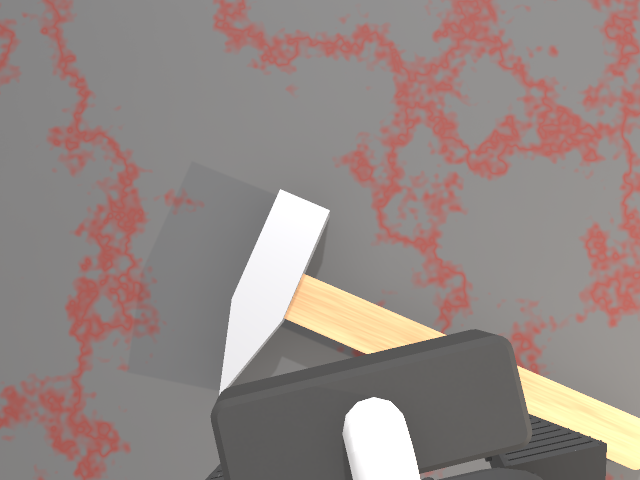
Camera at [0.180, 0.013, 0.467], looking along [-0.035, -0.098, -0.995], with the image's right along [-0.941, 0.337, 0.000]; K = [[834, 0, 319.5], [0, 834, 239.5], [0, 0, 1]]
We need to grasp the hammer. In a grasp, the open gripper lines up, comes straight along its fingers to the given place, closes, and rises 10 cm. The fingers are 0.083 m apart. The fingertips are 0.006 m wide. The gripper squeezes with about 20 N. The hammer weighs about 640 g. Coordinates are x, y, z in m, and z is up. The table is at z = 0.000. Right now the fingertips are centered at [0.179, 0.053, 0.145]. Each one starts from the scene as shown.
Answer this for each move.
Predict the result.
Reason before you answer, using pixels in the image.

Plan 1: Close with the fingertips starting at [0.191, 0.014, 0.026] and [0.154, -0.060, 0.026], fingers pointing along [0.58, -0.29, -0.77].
Open fingertips: [300, 336] and [318, 181]
Their height above the table: 0.026 m
Way in: clear.
The fingers overlap it by 0.006 m from their tips.
They meet a corner or a slope.
That's too steep for friction to hold.
Answer: It slips out as the fingers close.

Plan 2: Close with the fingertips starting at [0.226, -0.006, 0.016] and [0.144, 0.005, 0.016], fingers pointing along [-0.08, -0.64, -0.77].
Open fingertips: [226, 323] and [377, 290]
Their height above the table: 0.016 m
Way in: a finger hits the hammer at [224, 351].
Answer: A finger hits the hammer on the way in.

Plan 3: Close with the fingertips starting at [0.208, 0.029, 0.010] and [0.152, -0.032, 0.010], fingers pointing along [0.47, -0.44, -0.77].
Open fingertips: [280, 373] and [340, 233]
Their height above the table: 0.010 m
Way in: clear.
The fingers overlap it by 0.017 m from their tips.
Width at the pads: 0.025 m
Once gripped, the pads press on it head-on.
Weight: about 640 g
Center of mass: [293, 288]
The pads can hold that.
Answer: It's held firmly, and lifts cleanly.

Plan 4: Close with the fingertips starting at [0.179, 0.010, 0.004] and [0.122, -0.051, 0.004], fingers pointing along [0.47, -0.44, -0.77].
Open fingertips: [319, 321] and [378, 185]
Their height above the table: 0.004 m
Way in: a finger hits the hammer at [346, 342].
Answer: A finger hits the hammer on the way in.

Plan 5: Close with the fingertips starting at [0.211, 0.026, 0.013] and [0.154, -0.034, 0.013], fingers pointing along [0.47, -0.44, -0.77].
Open fingertips: [273, 370] and [334, 229]
Their height above the table: 0.013 m
Way in: clear.
The fingers overlap it by 0.013 m from their tips.
Width at the pads: 0.025 m
Once gripped, the pads press on it head-on.
Weight: about 640 g
Center of mass: [293, 288]
The pads can hold that.
Answer: It's held firmly, and lifts cleanly.

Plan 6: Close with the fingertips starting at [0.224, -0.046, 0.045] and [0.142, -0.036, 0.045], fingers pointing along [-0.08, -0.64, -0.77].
Open fingertips: [198, 246] and [357, 211]
Their height above the table: 0.045 m
Way in: clear.
Between the pads: nothing. They close 0.019 m short of it.
Answer: The fingers miss it, and close on air.

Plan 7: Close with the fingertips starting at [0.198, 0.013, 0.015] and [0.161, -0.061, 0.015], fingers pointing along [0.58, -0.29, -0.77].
Open fingertips: [288, 339] and [306, 188]
Their height above the table: 0.015 m
Way in: clear.
The fingers overlap it by 0.019 m from their tips.
Width at the pads: 0.067 m
Once gripped, the pads press on it about 20° from head-on.
Weight: about 640 g
Center of mass: [293, 288]
The pads can hold that.
Answer: It's held firmly, and lifts cleanly.
